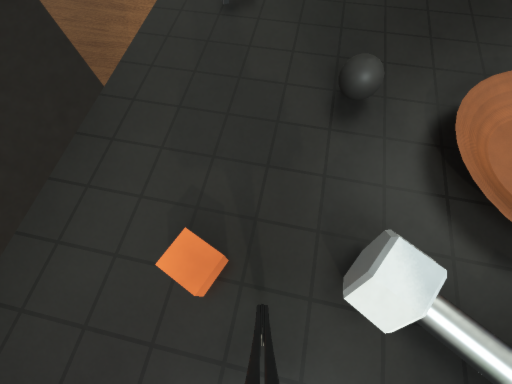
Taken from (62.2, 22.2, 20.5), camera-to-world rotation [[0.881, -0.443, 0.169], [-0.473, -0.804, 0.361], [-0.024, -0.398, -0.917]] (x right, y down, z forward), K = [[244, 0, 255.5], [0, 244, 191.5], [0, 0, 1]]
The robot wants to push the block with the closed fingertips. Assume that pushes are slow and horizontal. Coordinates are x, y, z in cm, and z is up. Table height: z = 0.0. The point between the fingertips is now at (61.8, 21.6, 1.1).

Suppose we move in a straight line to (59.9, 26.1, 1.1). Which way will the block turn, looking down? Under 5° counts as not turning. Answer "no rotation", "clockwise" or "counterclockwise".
counterclockwise
